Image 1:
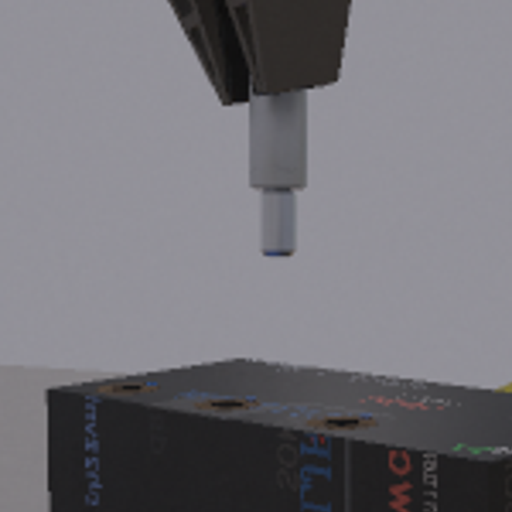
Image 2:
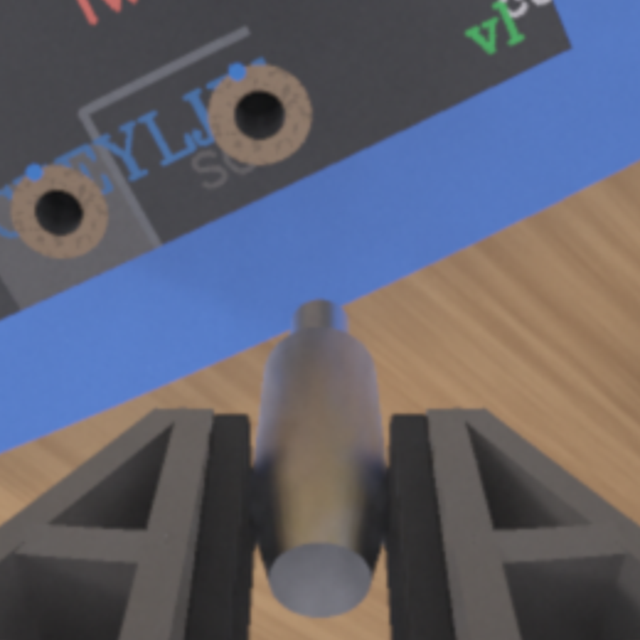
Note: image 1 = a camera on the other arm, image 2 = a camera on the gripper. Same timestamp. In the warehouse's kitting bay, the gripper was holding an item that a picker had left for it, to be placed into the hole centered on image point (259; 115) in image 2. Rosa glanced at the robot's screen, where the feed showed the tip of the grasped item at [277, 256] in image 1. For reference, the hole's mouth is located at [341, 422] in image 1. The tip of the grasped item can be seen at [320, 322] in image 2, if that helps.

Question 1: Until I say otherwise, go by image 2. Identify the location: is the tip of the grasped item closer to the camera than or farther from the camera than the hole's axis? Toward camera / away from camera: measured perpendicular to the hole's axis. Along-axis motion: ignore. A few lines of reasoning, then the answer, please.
Image 2: leading end at [320, 322], hole at [259, 115]
Image 1: leading end at [277, 256], hole at [341, 422]
Let g be the gap along the axis, d the offset away from image 2's camera, and s the offset to the right in image 2
s ≈ 3.4 mm
In image 2 it looks 19.8 mm out along the axis: 0.27 g + 0.96 d - 0.05 s = 19.8
In image 1 it looks 26.1 mm out along the axis: 0.98 g - 0.09 d - 0.16 s = 26.1
Solving: g = 28.4 mm, d = 12.8 mm
Answer: Farther

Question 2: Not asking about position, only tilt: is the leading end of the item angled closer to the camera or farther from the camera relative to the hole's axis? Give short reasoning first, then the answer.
If it were straight, the item would be seen about 28° from end-on
It's seen about 25° from end-on
Its rear end leans 28 - 25 = 3° closer to the camera, so its leading end points farther from the camera
Answer: Farther

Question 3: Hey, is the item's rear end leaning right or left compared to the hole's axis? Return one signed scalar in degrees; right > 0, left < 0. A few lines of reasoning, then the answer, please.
Leading end at [320, 322]
30 mm back along its center line: [320, 508]
If it were straight, that would be at [355, 525]
The difference has a component of 32.9 px left
At about 15.03 px/mm, that's 32.9 / 15.03 = 2.2 mm
Its rear end leans asin(2.2 / 30) = 4° that way, so its leading end points right
Answer: -4
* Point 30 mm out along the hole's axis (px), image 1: [338, 240]
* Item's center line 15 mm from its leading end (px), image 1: [277, 162]
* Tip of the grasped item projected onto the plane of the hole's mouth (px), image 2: [301, 213]
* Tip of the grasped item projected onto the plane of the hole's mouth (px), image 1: [280, 433]

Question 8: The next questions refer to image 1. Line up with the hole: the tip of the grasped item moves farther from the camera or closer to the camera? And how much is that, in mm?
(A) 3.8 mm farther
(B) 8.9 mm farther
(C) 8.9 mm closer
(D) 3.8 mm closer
B
